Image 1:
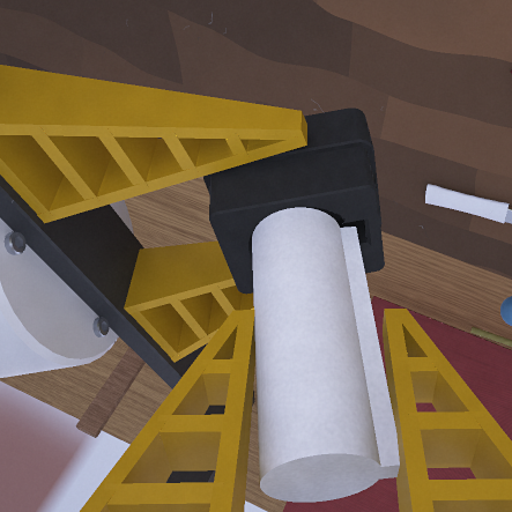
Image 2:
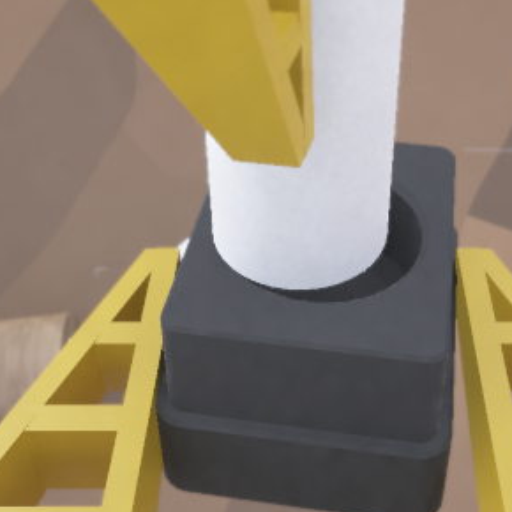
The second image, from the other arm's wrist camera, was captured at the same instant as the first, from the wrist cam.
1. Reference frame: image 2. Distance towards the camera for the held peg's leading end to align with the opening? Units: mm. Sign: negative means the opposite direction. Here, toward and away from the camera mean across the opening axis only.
-0.5
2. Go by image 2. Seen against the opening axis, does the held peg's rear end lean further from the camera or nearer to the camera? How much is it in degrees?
0°
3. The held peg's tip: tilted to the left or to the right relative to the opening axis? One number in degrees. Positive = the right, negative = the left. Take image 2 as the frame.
0
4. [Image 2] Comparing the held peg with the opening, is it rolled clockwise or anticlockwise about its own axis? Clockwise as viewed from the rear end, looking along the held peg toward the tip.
Clockwise
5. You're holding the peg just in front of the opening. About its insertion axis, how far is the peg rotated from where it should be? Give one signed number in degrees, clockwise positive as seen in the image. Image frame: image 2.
+8°
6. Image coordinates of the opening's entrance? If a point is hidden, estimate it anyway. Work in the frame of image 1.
(302, 245)
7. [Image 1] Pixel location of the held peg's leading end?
(296, 238)
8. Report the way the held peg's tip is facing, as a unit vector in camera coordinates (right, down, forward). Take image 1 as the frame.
[-0.11, -0.70, 0.70]
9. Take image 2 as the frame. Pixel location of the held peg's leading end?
(300, 226)
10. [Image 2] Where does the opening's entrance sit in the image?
(324, 225)
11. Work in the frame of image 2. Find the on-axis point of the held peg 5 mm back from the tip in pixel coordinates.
(300, 190)
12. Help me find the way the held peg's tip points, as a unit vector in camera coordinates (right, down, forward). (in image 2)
[-0.01, 0.83, 0.56]
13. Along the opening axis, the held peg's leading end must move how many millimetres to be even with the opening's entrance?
0.2 mm
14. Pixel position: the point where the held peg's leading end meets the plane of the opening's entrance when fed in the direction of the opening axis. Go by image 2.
(300, 227)
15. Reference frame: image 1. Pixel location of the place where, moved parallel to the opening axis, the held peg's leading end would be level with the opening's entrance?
(296, 238)
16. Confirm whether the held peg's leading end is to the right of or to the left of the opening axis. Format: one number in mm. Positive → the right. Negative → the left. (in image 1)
-1.1
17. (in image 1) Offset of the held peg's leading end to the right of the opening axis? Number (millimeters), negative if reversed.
-1.1
